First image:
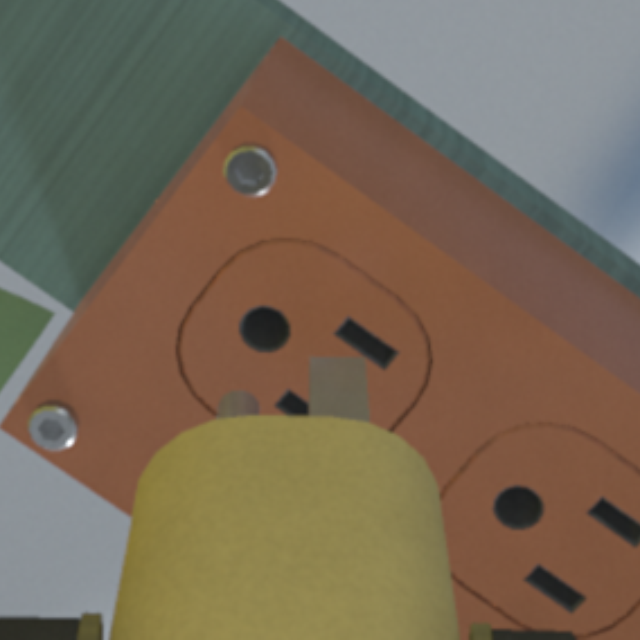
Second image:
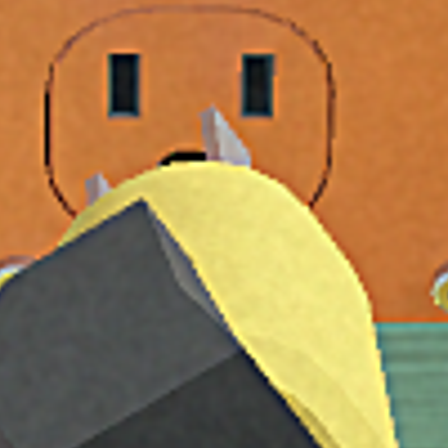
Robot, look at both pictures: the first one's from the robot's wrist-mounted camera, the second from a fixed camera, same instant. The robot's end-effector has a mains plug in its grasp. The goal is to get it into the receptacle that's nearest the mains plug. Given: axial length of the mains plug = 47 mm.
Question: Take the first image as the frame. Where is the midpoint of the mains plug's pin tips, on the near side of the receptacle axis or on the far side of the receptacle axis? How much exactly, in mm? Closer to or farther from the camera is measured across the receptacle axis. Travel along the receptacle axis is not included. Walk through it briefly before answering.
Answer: The first image: tip at x=290, y=405, receptacle at x=303, y=356
The second image: tip at x=196, y=203, receptacle at x=189, y=128
Let g be the gap along the axis, d the offset away from the first image's camera, and s the offset to the right in the first image
s ≈ -0.2 mm
In the first image it looks 5.7 mm out along the axis: 0.49 g + 0.87 d = 5.7
In the second image it looks 7.0 mm out along the axis: 0.65 g - 0.28 d - 0.71 s = 7.0
Solving: g = 10.8 mm, d = 0.5 mm
=> 0.5 mm to the far side
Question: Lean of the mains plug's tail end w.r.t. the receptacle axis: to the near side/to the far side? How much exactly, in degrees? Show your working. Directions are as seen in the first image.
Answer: If it were straight, the mains plug would be seen about 32° from end-on
It's seen about 38° from end-on
Its tail end leans 38 - 32 = 6° to the far side, so its tip points to the near side
=> 6° to the far side
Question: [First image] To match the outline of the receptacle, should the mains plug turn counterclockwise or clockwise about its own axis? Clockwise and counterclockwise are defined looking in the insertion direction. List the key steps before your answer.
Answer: Across its tip, its midline runs from x=218, y=404 to x=361, y=406
Matched to the receptacle, that would run from x=231, y=371 to x=347, y=437
So it's rolled about 33° counterclockwise
=> Clockwise
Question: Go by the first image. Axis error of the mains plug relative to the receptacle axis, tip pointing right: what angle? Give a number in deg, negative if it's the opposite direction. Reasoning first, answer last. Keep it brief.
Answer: Tip at x=290, y=405
30 mm back along its center line: x=285, y=619
If it were straight, that would be at x=249, y=583
The difference has a component of 43.4 px right
At about 11.0 px/mm, that's 43.4 / 11.0 = 3.9 mm
Its tail end leans asin(3.9 / 30) = 7° that way, so its tip points left
=> -7
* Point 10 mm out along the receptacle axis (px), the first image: x=293, y=399
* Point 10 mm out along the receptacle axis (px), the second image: x=191, y=197
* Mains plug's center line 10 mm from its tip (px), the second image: x=204, y=261
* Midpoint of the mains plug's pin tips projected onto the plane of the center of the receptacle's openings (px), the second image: x=193, y=128
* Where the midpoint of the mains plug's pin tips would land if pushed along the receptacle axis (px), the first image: x=300, y=358
